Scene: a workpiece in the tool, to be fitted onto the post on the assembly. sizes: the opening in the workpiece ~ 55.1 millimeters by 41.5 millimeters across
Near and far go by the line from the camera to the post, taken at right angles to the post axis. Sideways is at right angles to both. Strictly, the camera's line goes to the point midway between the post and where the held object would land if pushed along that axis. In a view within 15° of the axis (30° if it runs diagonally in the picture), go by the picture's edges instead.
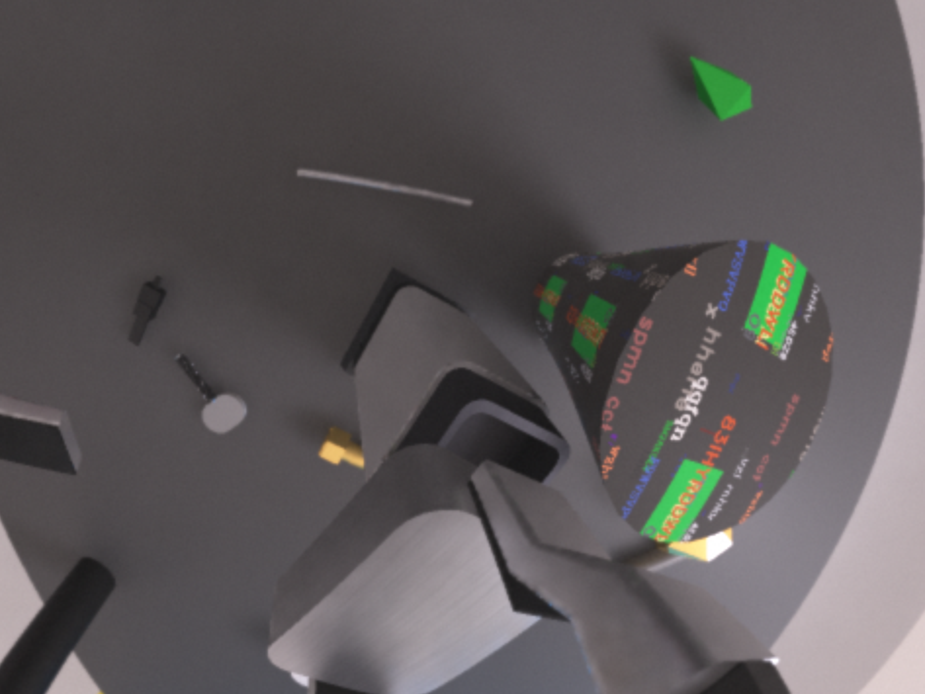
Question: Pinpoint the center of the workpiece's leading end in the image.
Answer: [409, 563]

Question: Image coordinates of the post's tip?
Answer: [475, 494]

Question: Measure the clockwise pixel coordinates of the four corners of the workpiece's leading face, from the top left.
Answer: [412, 427], [560, 515], [404, 645], [262, 595]

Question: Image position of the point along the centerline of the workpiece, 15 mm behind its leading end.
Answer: [417, 614]

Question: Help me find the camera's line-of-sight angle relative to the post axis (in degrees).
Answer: 43°

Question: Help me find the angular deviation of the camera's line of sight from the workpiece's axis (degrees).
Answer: 49°

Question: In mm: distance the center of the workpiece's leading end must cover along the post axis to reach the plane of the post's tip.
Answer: 26.0 mm

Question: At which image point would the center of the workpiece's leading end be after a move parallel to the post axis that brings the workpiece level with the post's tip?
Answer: [396, 494]

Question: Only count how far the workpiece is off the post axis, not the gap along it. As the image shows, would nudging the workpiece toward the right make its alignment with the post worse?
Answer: No

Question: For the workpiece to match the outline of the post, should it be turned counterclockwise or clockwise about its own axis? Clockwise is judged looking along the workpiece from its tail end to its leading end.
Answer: counterclockwise

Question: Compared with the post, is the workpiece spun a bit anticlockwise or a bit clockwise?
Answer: clockwise

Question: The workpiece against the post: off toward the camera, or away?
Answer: toward the camera

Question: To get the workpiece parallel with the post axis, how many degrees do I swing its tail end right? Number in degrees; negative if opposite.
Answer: 0

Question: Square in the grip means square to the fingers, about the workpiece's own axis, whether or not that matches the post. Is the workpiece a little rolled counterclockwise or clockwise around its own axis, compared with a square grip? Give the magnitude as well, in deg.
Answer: clockwise, 7°
